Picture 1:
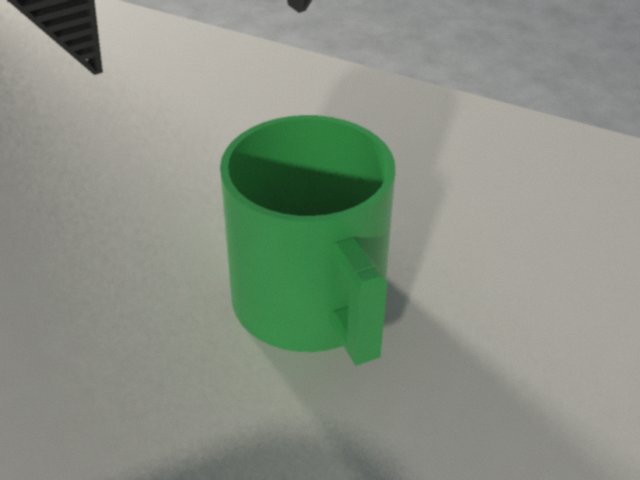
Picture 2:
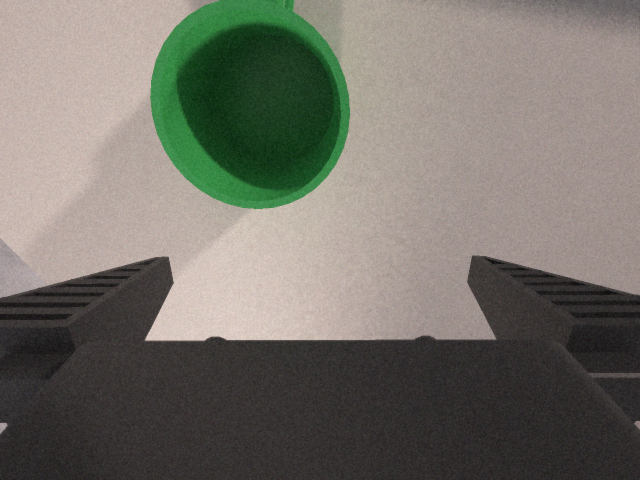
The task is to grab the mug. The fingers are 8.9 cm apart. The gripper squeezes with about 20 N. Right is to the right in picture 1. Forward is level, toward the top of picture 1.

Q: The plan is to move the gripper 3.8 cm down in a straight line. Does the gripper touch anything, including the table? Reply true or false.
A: false
